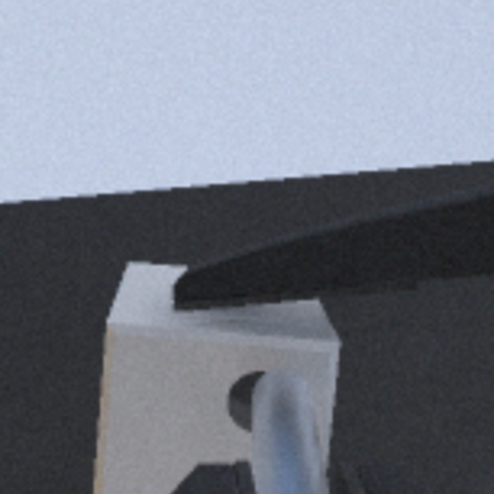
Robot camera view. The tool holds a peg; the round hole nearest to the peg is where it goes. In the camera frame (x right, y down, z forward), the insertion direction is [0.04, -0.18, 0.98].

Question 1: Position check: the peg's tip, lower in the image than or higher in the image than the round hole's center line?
higher

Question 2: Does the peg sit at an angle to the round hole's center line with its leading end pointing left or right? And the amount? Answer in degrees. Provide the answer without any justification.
right, 2°

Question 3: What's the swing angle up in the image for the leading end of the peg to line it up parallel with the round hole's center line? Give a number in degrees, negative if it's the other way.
0

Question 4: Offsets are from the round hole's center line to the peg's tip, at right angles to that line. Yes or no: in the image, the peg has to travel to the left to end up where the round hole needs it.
Yes

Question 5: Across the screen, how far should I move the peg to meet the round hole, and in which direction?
2.9 mm to the left

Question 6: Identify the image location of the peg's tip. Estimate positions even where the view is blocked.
(281, 396)

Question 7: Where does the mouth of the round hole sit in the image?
(258, 402)

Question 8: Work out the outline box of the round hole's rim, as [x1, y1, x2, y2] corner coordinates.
[227, 371, 290, 433]

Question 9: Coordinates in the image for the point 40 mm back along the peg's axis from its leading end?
(288, 474)

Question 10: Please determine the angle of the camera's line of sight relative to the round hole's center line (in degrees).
13°

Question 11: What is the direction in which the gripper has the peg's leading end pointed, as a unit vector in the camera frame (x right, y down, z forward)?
[0.08, -0.17, 0.98]

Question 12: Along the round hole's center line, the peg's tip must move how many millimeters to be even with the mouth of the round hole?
Can't tell exactly from nearly end-on: probably 0 to 17 mm. A look from the side would settle it.

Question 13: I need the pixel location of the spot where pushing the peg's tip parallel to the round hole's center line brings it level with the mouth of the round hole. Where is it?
(280, 392)

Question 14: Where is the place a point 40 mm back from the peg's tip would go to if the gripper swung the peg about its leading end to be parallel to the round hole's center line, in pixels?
(301, 476)

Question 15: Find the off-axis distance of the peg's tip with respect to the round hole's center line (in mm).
3.3 mm
